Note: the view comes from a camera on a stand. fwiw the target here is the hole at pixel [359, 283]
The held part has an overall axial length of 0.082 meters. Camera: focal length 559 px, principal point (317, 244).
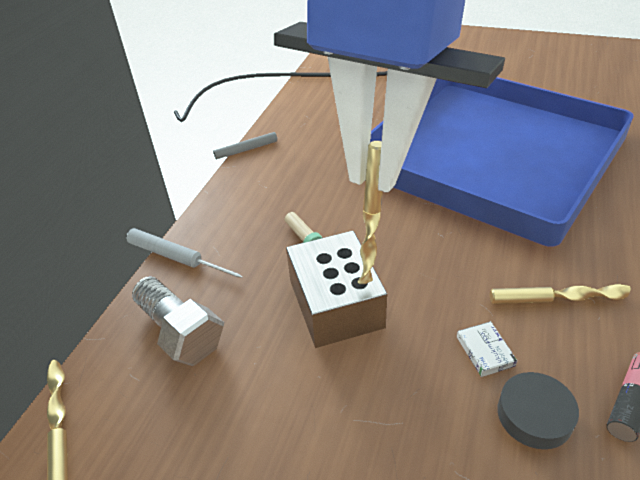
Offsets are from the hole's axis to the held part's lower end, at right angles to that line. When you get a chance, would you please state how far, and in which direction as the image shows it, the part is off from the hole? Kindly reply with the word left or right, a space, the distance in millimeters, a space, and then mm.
right 3 mm
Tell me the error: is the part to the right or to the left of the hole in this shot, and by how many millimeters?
To the right, 3 millimeters
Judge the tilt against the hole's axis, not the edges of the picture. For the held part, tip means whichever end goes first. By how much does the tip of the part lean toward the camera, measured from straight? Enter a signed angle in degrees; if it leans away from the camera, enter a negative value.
10.6°
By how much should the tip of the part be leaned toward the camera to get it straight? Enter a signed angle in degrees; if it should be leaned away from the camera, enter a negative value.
-10.6°
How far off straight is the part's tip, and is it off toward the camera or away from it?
10.6°, toward the camera
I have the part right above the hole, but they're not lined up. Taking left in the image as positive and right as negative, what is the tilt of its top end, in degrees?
-4.1°
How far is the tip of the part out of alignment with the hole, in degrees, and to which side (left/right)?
4.1 degrees, left
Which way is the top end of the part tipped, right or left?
It's tipped right.
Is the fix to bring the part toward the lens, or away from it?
Away from the lens, 4 mm.
